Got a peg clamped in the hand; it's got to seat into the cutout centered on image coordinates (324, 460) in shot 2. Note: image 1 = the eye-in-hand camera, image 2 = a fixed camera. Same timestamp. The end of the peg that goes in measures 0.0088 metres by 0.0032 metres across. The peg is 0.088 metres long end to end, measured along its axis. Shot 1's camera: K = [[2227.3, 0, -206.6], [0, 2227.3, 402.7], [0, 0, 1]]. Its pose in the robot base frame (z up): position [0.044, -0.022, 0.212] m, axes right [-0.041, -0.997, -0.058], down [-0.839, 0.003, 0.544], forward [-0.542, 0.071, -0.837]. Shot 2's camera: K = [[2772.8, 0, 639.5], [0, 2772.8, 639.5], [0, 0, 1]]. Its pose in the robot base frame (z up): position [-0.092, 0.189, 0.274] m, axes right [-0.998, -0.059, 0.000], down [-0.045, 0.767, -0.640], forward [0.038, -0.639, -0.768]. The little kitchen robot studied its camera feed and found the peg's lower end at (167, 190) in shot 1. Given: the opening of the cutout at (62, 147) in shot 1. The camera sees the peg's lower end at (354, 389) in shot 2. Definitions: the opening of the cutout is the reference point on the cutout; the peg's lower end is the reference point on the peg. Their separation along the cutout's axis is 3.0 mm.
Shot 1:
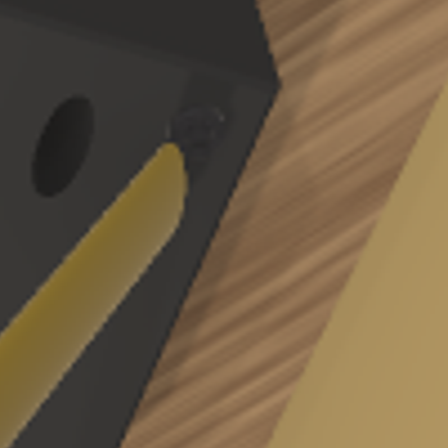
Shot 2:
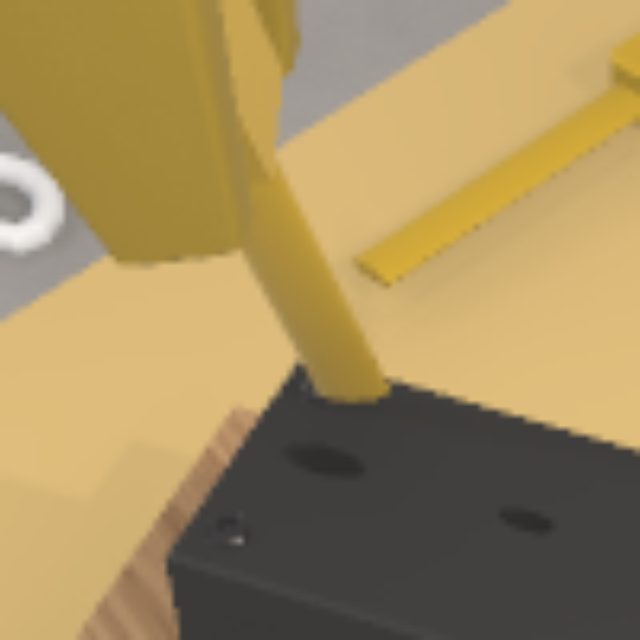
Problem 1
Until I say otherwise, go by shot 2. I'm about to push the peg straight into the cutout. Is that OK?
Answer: Not yet. Swing the peg's rear end 10° to the right and 20° further from the camera, pivoting on its leading end. Twist it 18° clockwise, as seen from its rear end. Move the peg 4 mm to the left and 8 mm nearer to the camera. Then guide it straight in.

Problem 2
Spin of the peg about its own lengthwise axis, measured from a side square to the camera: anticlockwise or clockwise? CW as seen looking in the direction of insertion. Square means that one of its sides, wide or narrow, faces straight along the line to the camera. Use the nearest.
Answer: Clockwise
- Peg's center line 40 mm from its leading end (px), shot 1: (8, 386)
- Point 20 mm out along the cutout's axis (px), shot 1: (73, 261)
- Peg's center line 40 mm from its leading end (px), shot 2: (271, 232)
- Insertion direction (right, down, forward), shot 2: [0.00, 0.64, 0.77]
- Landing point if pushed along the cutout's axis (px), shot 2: (356, 408)
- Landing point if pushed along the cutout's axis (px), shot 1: (164, 173)
